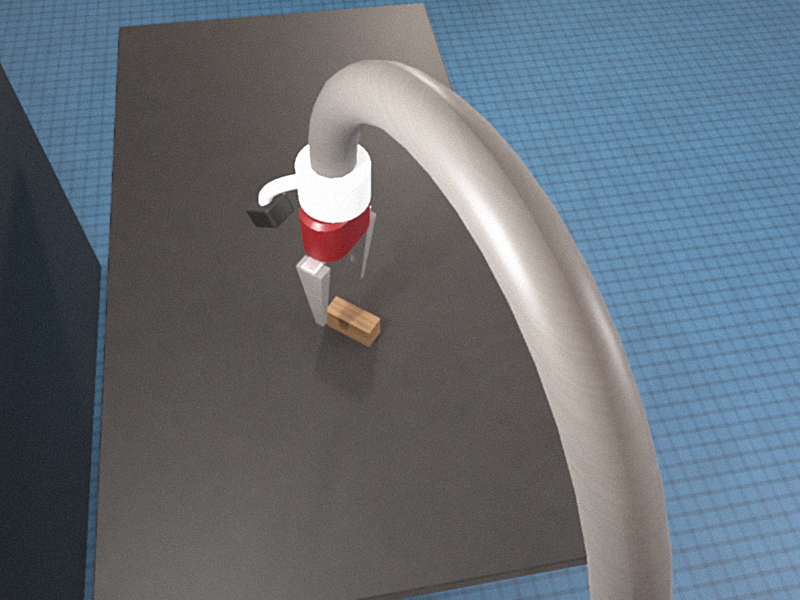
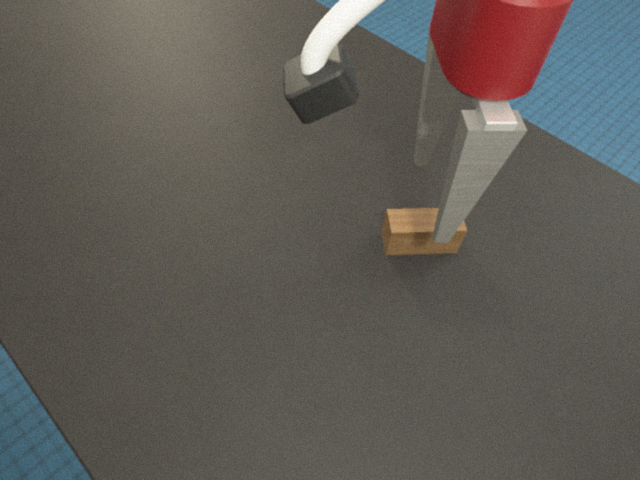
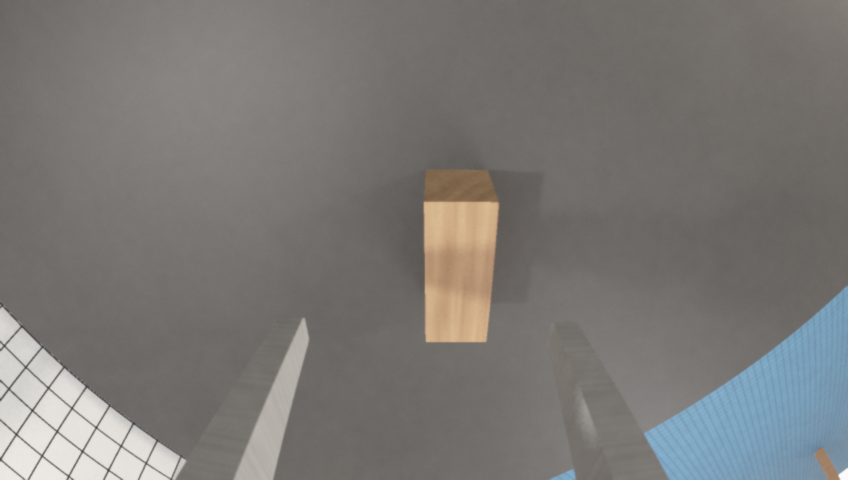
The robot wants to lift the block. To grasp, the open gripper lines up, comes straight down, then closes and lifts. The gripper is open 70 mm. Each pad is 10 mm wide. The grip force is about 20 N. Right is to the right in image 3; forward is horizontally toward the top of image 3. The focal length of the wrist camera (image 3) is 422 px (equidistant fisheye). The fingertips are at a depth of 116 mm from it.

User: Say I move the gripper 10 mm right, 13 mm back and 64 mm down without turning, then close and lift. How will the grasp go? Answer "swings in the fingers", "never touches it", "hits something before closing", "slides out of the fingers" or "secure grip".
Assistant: secure grip
